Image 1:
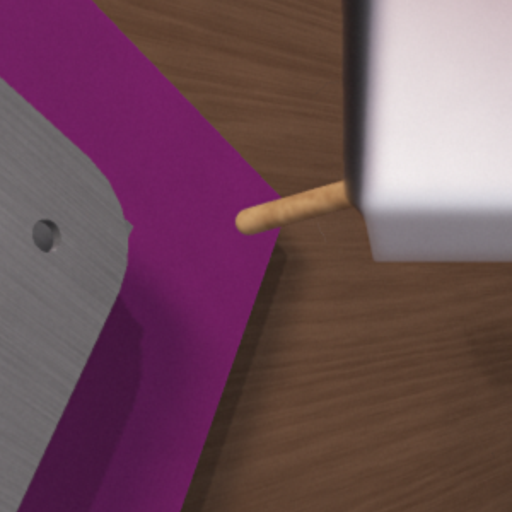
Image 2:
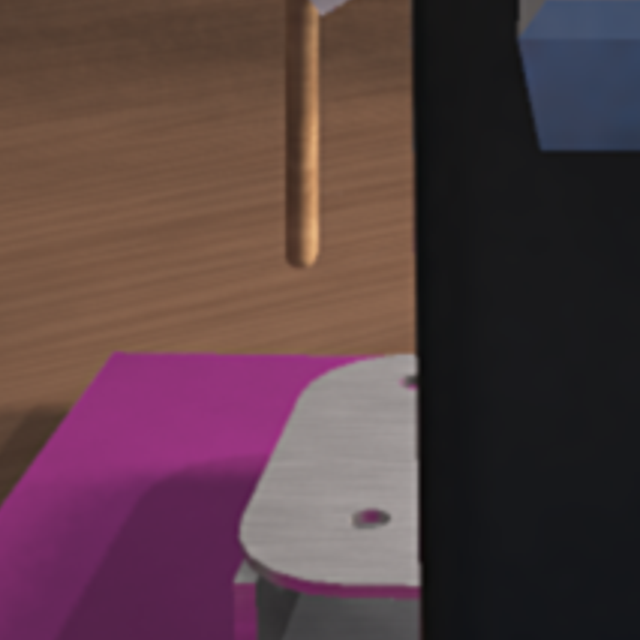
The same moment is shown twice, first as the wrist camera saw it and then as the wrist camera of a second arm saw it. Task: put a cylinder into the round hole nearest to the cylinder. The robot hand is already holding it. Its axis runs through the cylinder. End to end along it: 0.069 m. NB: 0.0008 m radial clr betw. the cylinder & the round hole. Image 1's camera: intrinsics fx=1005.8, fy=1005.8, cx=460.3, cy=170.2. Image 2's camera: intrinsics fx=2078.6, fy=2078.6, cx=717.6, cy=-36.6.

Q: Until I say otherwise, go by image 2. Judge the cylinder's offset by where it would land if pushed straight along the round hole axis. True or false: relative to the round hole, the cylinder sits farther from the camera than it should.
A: True

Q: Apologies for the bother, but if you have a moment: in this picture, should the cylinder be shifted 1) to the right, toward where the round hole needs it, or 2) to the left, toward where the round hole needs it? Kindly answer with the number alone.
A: 1

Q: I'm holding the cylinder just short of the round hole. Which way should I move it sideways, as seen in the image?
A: Right.
